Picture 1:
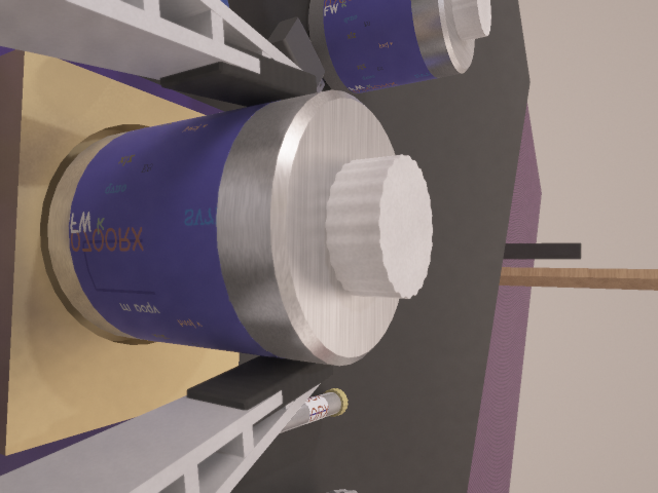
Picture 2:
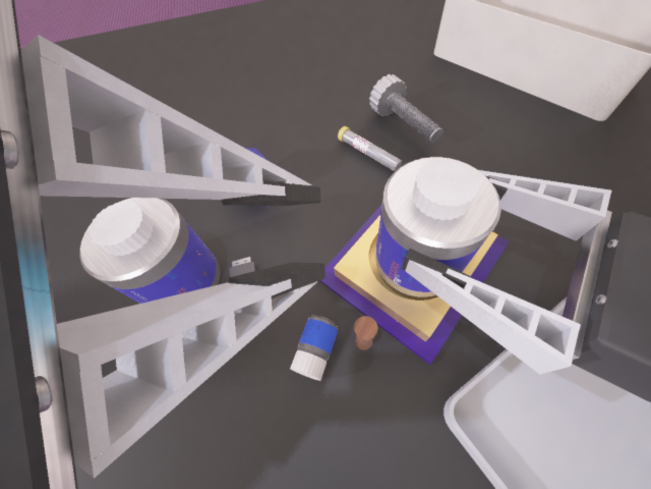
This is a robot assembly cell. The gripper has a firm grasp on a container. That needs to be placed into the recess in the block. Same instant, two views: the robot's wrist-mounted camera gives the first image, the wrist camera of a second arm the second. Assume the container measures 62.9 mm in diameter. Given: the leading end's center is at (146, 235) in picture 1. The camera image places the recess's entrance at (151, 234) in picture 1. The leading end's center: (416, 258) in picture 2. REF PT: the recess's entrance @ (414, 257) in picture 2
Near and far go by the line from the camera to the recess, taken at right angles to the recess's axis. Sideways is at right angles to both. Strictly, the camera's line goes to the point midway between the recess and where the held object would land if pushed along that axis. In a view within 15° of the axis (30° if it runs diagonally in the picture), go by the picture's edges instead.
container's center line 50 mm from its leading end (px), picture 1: (274, 231)
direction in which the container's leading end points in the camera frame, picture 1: [-0.86, 0.01, 0.51]
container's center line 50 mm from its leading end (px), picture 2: (431, 221)
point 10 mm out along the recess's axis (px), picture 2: (416, 251)
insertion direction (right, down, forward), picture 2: [0.07, 0.49, 0.87]
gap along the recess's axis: 0.2 mm
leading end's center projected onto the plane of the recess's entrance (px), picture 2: (416, 258)
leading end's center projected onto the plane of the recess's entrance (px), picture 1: (145, 235)
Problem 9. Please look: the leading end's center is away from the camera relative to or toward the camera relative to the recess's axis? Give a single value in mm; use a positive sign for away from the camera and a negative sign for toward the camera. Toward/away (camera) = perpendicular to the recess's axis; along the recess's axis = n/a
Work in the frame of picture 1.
-2.2
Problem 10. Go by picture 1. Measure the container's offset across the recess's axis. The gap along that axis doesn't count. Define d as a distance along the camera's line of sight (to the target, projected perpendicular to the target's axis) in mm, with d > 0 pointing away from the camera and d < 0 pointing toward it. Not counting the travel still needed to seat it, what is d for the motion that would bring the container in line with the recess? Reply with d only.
2.2
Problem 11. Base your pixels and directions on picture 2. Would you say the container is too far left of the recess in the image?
No
